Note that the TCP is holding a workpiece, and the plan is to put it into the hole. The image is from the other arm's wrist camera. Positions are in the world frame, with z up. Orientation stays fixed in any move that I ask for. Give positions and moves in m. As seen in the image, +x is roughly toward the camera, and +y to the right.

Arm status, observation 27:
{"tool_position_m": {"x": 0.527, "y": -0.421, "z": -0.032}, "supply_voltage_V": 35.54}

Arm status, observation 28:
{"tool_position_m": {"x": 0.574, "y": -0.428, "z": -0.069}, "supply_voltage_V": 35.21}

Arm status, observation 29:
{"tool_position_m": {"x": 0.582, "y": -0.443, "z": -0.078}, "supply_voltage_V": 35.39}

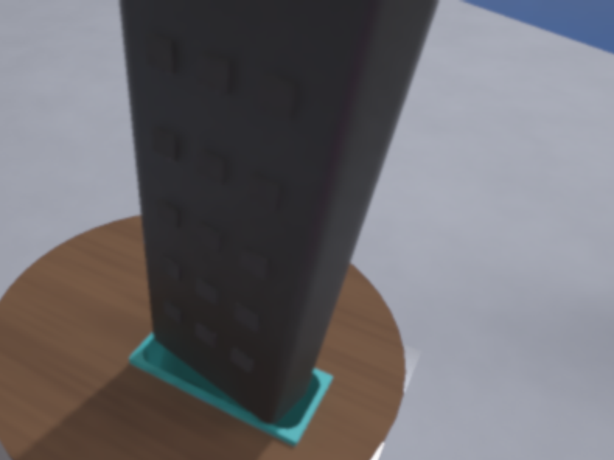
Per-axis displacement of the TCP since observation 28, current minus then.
{"x": 0.008, "y": -0.015, "z": -0.009}
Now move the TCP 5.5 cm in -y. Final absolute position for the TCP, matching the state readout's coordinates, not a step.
{"x": 0.582, "y": -0.498, "z": -0.078}
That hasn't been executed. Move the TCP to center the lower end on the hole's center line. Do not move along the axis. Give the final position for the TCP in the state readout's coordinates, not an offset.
{"x": 0.582, "y": -0.442, "z": -0.078}
